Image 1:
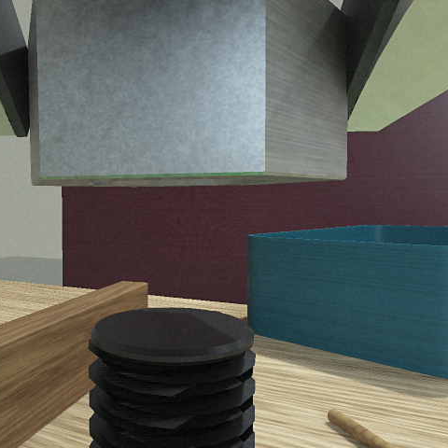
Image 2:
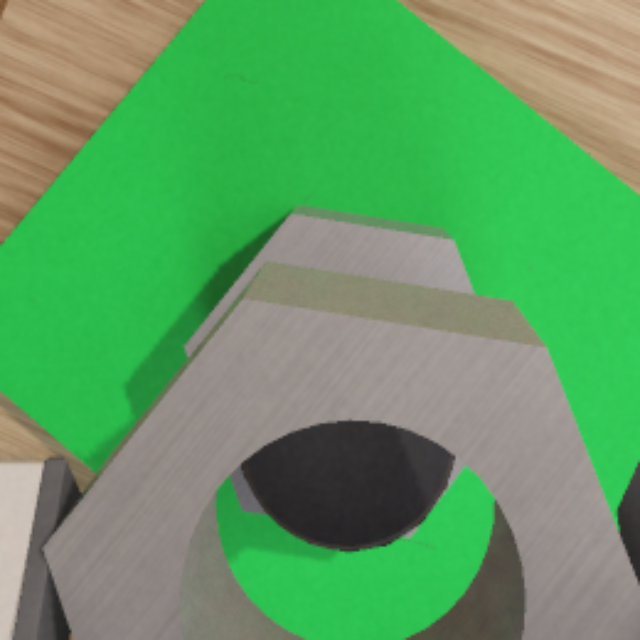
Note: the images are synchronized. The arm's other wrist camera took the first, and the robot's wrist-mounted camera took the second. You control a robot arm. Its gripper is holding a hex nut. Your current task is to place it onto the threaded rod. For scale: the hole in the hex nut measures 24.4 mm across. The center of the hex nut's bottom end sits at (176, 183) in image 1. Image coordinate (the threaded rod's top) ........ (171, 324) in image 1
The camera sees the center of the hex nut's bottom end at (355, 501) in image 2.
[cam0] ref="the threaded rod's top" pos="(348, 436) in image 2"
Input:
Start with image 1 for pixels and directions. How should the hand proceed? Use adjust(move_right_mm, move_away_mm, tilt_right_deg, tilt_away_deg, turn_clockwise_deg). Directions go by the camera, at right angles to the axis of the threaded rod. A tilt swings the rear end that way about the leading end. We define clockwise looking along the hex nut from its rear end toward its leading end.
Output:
adjust(-0.7, 0.5, 0, 2, 0)
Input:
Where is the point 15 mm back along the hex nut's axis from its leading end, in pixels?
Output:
(175, 74)
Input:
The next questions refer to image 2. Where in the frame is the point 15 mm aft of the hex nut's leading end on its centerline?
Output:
(353, 569)
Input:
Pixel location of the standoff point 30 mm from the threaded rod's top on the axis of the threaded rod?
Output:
(345, 533)
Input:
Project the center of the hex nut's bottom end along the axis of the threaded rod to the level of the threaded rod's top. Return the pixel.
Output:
(355, 441)
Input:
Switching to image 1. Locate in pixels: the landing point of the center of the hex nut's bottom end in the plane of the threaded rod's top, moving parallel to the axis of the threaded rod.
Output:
(176, 325)
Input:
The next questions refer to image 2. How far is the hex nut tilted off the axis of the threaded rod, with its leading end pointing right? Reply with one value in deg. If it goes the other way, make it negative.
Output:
0.5
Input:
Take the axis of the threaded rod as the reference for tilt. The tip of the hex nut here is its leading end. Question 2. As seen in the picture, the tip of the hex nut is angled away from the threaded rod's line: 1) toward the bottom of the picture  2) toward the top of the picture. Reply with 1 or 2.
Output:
2
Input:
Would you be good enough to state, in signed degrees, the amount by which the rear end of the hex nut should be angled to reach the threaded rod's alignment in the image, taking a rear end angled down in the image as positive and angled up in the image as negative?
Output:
-1.5°
